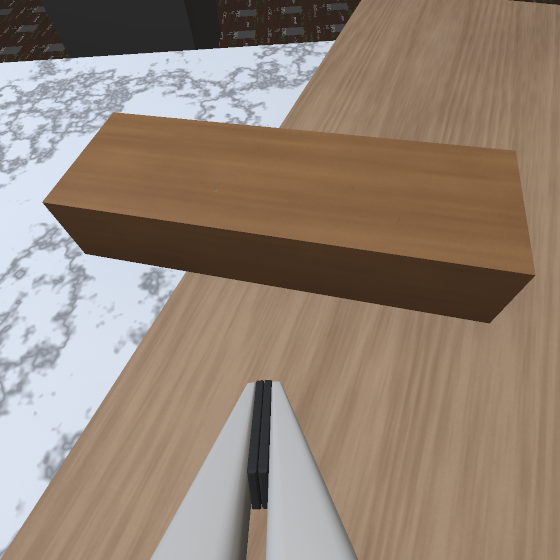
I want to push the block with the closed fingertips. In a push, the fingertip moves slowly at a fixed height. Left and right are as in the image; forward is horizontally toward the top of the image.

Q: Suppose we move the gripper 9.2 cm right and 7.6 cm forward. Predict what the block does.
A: It slides, and turns counterclockwise by about 25° (seen from above).

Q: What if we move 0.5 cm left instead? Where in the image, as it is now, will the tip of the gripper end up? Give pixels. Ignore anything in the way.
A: [249, 395]

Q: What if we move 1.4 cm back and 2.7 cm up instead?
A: [253, 425]

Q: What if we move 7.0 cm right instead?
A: [491, 392]

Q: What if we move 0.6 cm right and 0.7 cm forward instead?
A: [282, 374]

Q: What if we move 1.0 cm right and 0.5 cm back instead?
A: [298, 412]

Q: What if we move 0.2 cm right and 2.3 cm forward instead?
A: [273, 328]

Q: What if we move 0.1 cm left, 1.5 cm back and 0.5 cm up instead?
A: [258, 444]
